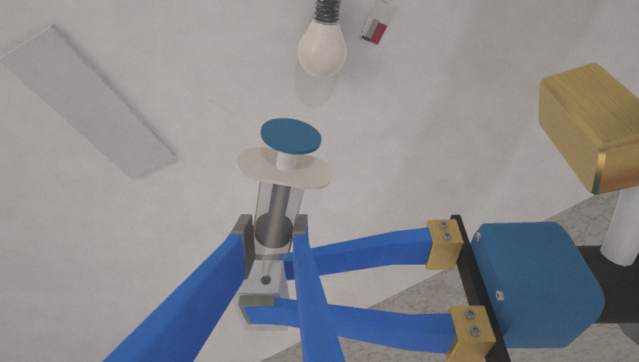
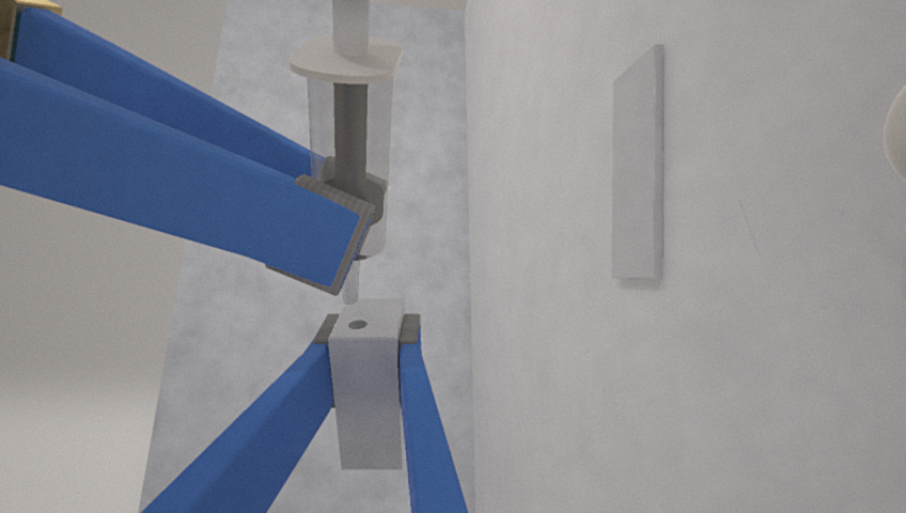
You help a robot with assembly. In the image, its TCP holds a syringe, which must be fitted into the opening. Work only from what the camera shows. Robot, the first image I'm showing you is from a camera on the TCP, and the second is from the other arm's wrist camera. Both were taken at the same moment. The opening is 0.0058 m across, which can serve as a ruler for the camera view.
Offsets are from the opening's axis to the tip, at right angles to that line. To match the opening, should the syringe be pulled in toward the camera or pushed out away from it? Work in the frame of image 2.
Pushed out
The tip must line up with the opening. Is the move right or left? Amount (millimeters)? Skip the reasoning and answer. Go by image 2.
Right, 2 mm
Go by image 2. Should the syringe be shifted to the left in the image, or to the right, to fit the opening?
It should be shifted to the right.
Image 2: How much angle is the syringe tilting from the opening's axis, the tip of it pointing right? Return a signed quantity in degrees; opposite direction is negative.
-3.7
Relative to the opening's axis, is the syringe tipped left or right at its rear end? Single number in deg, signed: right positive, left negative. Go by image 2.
3.7
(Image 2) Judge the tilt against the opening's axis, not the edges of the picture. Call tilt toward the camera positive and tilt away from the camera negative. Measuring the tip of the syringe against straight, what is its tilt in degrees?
-14.2°
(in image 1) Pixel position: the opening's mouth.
(266, 279)
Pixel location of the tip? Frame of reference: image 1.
(265, 273)
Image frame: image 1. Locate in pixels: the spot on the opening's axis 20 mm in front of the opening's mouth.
(260, 259)
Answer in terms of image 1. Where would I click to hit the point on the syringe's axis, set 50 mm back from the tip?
(279, 201)
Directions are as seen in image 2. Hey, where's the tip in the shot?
(350, 299)
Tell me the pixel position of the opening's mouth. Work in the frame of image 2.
(357, 324)
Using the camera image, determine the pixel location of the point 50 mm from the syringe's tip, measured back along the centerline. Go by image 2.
(350, 137)
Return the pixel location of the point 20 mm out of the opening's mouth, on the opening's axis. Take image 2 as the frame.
(353, 263)
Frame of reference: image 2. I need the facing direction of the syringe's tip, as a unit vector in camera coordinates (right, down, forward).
[-0.12, 0.82, 0.56]
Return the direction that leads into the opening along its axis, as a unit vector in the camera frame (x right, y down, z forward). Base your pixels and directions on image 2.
[0.00, 0.93, 0.36]
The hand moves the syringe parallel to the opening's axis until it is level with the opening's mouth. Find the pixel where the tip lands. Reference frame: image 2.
(352, 326)
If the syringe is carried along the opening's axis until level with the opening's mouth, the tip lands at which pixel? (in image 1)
(267, 282)
